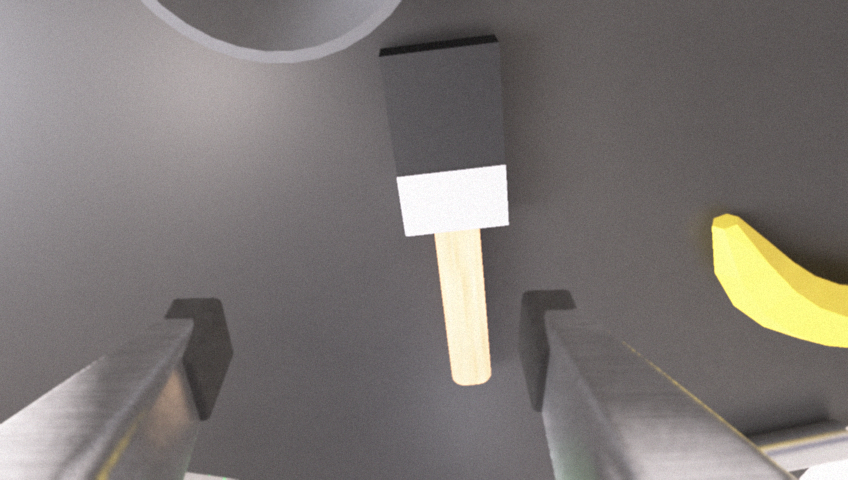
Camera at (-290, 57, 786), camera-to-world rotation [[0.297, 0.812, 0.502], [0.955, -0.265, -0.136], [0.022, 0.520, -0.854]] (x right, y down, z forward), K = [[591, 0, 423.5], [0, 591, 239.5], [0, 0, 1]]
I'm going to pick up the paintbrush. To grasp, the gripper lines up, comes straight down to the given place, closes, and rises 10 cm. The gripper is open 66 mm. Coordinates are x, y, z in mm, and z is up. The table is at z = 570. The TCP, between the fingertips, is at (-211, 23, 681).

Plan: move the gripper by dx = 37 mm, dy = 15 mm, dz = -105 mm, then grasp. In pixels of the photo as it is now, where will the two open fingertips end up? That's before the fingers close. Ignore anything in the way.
(370, 218) and (532, 214)

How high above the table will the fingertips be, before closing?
6 mm

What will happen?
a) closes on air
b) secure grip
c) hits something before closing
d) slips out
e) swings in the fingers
b

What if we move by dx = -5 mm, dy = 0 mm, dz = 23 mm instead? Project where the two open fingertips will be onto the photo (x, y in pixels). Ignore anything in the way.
(184, 385) and (532, 377)

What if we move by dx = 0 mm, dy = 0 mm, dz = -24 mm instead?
(252, 268) and (504, 262)

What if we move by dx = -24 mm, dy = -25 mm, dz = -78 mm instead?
(187, 135) and (390, 131)

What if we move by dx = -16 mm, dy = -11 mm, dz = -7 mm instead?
(159, 265) and (452, 258)

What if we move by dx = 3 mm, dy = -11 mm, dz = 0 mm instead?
(192, 349) and (476, 342)

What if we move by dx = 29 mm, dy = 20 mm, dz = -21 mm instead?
(361, 338) and (598, 332)

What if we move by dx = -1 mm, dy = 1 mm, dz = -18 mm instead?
(250, 278) and (512, 272)

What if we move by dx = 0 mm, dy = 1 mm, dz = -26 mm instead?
(258, 261) and (507, 256)
